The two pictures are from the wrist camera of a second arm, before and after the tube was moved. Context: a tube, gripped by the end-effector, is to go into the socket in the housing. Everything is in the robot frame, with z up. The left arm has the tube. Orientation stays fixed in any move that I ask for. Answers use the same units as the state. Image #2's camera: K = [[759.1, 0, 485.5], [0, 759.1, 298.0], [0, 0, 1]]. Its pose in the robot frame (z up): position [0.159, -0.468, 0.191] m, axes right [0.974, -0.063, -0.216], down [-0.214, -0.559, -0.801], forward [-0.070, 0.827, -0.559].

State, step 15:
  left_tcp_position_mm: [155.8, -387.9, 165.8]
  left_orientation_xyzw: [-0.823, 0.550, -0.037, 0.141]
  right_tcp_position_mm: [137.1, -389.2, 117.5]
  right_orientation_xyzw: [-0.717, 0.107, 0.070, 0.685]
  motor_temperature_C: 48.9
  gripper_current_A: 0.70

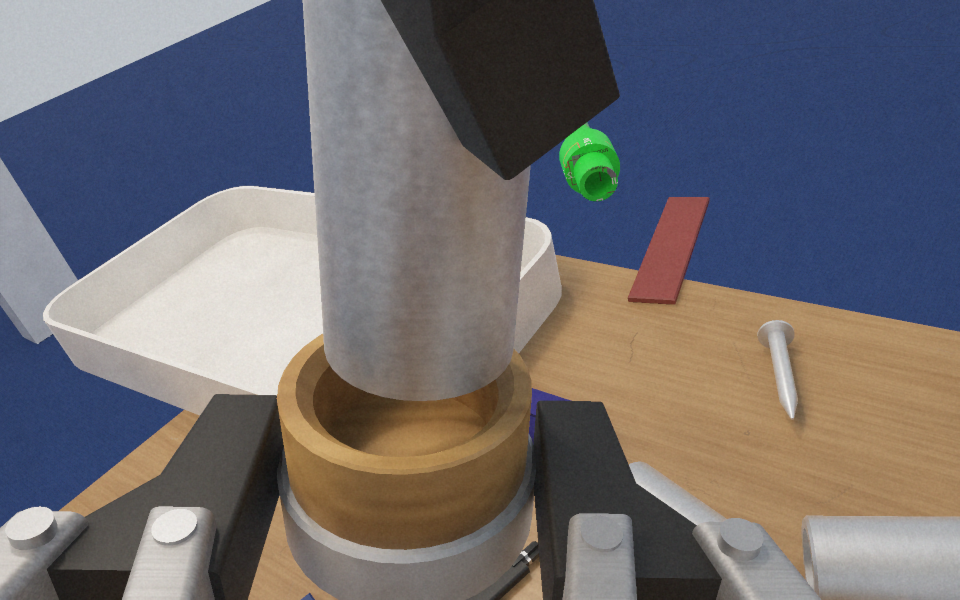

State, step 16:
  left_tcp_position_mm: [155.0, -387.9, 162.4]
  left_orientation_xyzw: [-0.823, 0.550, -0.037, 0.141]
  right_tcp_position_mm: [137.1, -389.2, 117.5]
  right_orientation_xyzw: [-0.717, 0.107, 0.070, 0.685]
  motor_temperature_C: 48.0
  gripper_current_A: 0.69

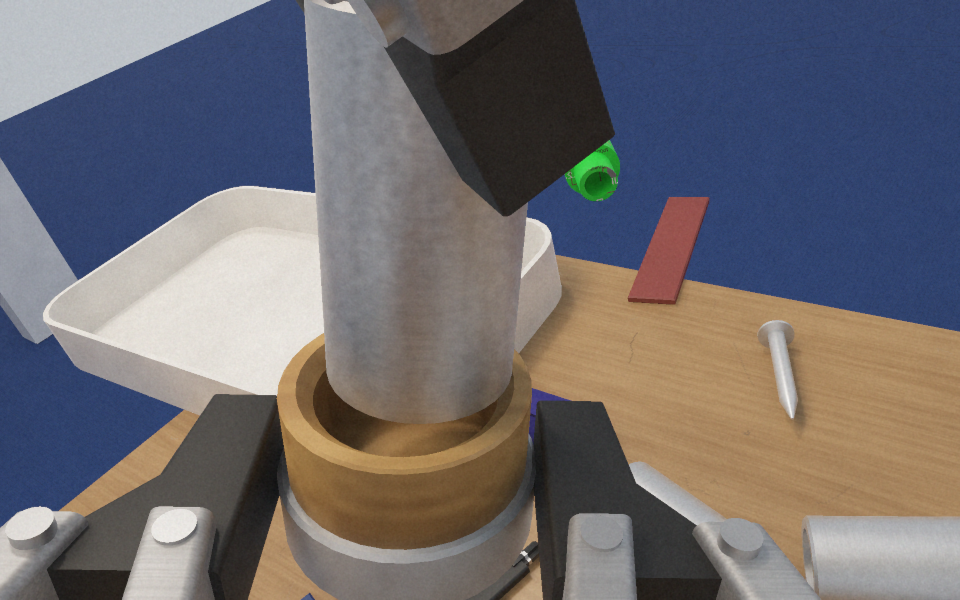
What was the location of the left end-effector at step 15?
[155.8, -387.9, 165.8]
